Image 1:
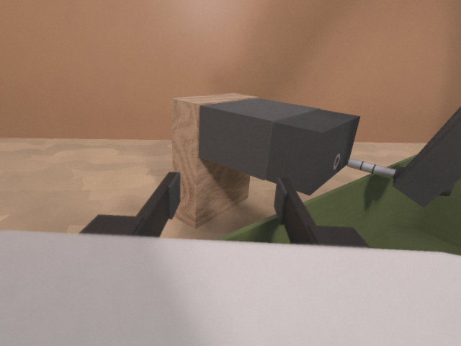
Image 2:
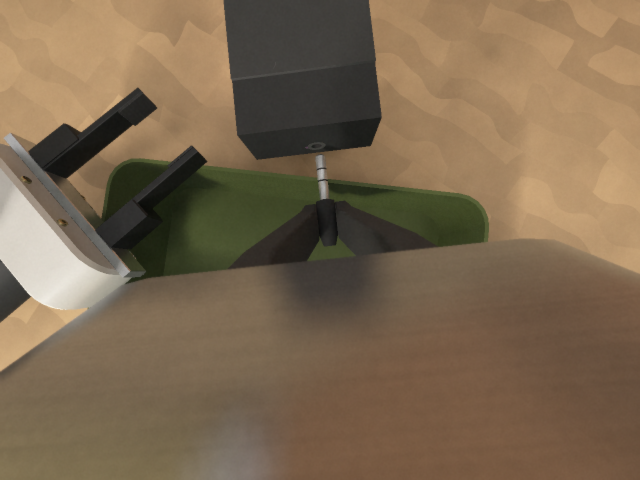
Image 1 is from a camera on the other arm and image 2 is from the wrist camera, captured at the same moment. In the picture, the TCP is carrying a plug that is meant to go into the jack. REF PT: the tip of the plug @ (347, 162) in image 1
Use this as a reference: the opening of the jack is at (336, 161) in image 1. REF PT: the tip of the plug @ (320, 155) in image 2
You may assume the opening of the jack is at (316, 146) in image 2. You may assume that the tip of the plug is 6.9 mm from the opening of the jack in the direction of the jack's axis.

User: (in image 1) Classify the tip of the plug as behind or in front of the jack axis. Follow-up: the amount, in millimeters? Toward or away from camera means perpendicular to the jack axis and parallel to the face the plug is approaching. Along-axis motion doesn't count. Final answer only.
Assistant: 1.2 mm behind
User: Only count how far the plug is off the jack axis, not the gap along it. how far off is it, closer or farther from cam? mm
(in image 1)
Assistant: farther, 1.2 mm
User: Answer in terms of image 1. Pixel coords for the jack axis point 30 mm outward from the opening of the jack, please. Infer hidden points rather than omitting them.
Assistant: (383, 174)
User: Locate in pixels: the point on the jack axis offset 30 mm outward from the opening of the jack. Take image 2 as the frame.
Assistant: (321, 191)
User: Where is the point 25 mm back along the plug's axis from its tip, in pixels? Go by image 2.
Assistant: (324, 193)
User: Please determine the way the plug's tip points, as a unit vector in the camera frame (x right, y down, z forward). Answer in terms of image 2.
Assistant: [-0.11, -0.99, 0.05]
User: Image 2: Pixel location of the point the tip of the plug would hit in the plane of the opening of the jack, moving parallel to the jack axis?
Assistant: (318, 145)
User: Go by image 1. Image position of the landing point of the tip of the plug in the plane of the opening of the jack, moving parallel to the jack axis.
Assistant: (337, 159)
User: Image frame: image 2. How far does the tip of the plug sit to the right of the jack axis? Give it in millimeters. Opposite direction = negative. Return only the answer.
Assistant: 1.7
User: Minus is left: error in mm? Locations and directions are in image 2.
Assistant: 1.7 mm
